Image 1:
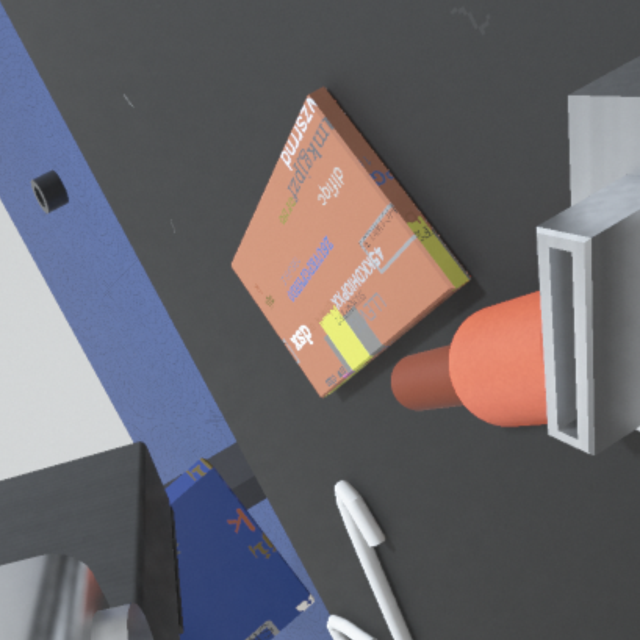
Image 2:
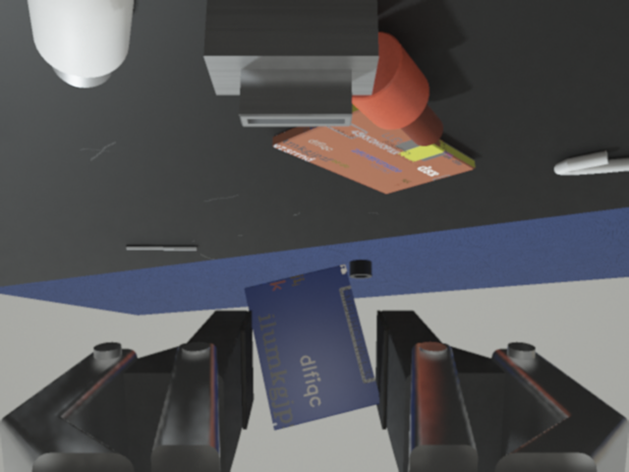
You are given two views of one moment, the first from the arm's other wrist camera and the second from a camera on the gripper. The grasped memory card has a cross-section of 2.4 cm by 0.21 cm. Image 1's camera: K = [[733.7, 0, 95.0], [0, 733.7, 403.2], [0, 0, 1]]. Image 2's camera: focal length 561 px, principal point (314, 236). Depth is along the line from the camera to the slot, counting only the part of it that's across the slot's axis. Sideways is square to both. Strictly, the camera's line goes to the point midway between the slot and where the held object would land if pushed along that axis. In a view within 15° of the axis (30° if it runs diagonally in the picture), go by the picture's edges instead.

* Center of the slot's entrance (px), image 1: (564, 349)
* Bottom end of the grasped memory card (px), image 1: (263, 533)
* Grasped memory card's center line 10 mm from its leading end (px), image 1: (189, 598)
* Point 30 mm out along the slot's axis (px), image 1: (341, 486)
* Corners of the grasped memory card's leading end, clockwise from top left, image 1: (203, 456), (214, 466), (315, 600), (304, 588)
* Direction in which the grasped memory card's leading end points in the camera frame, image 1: [0.76, -0.65, 0.03]
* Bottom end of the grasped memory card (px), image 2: (294, 276)
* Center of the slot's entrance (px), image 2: (296, 121)
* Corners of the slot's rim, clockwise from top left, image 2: (246, 118), (345, 118), (344, 123), (248, 123)
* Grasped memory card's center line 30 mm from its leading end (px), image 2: (325, 407)
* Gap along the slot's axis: 0.0397 m
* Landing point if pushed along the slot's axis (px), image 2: (296, 121)
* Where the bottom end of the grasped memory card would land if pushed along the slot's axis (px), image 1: (563, 349)
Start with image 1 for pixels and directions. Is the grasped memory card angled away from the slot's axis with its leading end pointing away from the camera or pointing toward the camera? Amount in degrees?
Toward, 10 deg
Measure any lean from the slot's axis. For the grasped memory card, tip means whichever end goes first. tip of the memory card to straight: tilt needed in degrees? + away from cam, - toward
+10°
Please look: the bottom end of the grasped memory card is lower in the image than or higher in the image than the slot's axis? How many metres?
Higher, 0.0001 m
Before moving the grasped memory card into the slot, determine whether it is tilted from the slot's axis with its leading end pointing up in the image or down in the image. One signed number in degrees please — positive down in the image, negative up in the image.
-9
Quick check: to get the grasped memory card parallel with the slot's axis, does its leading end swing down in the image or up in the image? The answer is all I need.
Down
